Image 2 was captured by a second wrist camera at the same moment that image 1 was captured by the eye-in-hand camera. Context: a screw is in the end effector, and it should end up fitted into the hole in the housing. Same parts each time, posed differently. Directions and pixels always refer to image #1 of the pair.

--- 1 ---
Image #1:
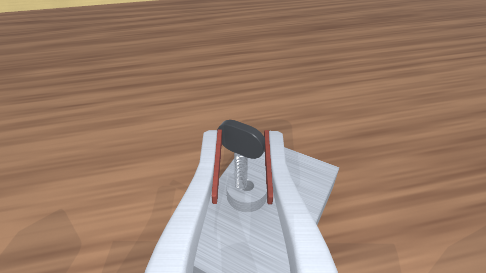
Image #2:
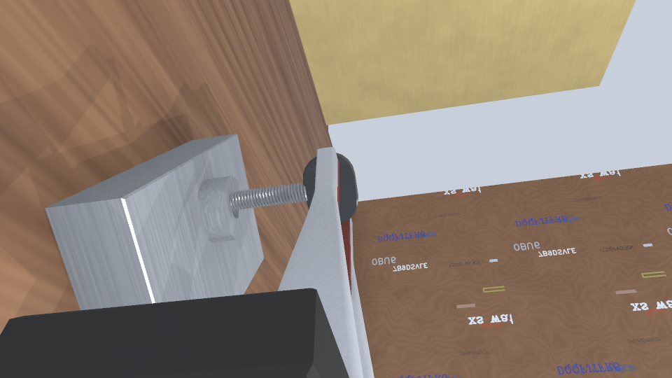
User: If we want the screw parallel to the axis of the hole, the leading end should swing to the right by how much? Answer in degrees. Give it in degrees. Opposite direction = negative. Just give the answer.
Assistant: 0
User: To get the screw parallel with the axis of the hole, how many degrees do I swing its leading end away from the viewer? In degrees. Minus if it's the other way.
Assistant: 0
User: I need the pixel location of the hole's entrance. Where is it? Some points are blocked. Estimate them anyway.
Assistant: (247,185)
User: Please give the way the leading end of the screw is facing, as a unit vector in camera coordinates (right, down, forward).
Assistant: [-0.01, 0.72, 0.69]

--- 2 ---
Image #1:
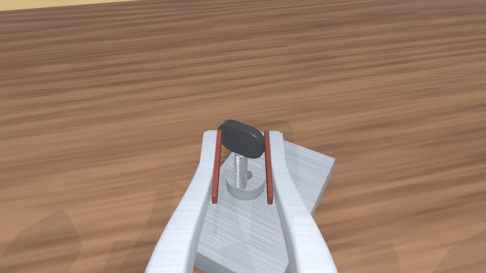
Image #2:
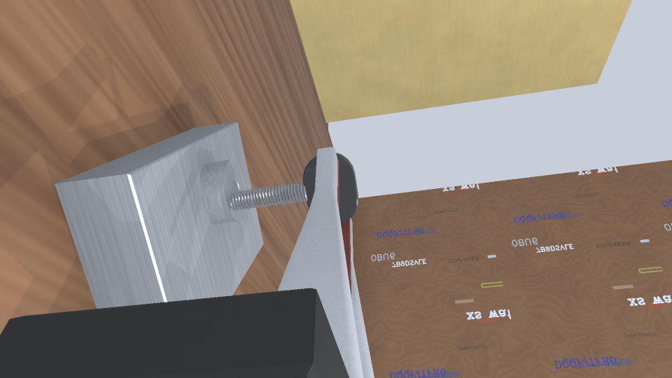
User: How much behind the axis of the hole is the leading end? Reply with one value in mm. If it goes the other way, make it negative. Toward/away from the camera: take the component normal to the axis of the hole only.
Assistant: -7.2
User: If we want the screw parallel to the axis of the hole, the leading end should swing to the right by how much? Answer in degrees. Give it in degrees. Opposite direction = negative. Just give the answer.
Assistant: 0
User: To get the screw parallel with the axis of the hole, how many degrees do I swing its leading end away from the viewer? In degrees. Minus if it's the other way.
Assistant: 0
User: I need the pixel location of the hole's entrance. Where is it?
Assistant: (245,174)
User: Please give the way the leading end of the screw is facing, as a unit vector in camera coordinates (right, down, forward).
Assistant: [-0.01, 0.72, 0.69]

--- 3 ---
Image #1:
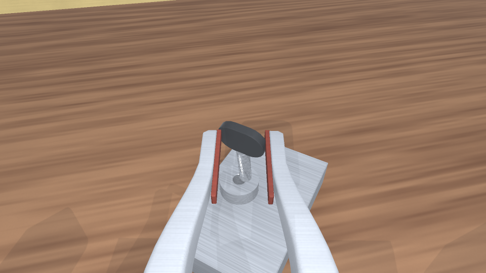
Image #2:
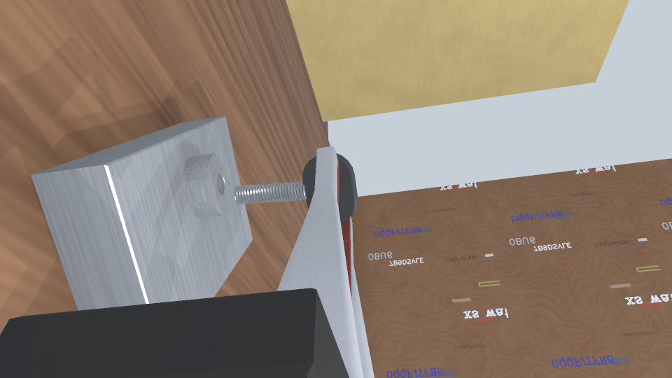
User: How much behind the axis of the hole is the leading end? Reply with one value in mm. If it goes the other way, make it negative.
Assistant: -2.5
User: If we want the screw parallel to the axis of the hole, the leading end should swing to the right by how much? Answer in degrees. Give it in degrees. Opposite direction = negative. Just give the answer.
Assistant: -4
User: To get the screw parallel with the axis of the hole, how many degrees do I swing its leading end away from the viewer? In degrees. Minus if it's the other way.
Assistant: -9
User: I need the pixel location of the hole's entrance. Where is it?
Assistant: (239,179)
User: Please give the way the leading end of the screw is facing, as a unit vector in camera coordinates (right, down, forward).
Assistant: [0.06, 0.60, 0.79]
